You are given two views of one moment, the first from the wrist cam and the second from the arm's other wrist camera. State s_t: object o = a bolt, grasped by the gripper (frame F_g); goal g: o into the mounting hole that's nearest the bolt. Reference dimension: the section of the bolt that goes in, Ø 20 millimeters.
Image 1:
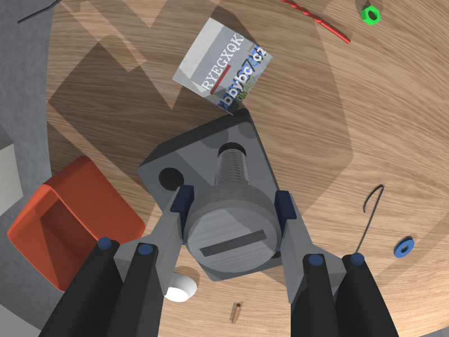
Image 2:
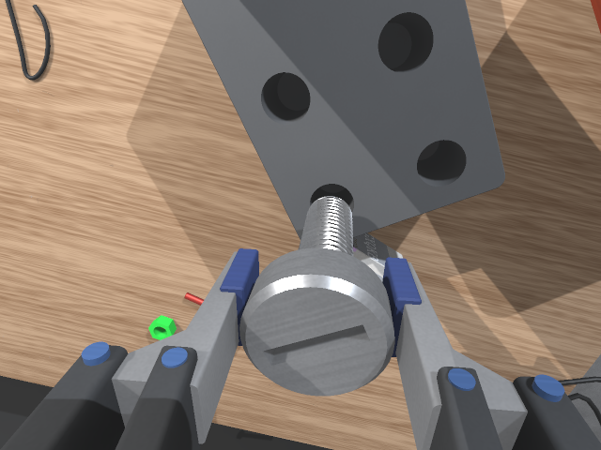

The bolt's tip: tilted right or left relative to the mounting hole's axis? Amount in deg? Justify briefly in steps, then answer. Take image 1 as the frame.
Tip at (232,161)
50 mm back along its center line: (232,203)
If it were straight, that would be at (229,203)
The difference has a component of 2.7 px right
At about 2.1 px/mm, that's 2.7 / 2.1 = 1.3 mm
Its tail end leans asin(1.3 / 50) = 1° that way, so its tip points left
Answer: left, 1°
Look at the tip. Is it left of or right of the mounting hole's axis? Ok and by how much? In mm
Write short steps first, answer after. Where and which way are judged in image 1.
Tip at (232,161), mounting hole at (231,155)
Gap along the axis ≈ 12.1 mm
Pushed straight in, it lands at (232,155)
Its miss has a component of 0.8 px right
Scale that way ≈ 1.4 px/mm
Offset = 0.8 / 1.4 = 0.6 mm
Answer: right, 0.6 mm
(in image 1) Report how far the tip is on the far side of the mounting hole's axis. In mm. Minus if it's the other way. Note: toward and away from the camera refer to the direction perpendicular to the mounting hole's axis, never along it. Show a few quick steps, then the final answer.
Image 1: tip at (232,161), mounting hole at (231,155)
Image 2: tip at (329,216), mounting hole at (331,204)
Let g be the gap along the axis, d the offset away from image 1's camera, and s the offset to the right in image 1
s ≈ 0.6 mm
In image 1 it looks 4.0 mm out along the axis: 0.37 g + 0.93 d = 4.0
In image 2 it looks 5.0 mm out along the axis: 0.37 g - 0.93 d - 0.04 s = 5.0
Solving: g = 12.2 mm, d = -0.6 mm
Answer: -0.6
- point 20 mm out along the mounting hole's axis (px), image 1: (231,167)
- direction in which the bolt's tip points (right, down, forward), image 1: [0.03, -0.42, 0.91]
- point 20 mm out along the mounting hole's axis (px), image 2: (331,222)
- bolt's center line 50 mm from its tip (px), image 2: (322,280)
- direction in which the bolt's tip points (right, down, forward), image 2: [0.11, -0.42, 0.90]
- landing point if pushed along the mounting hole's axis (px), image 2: (330,205)
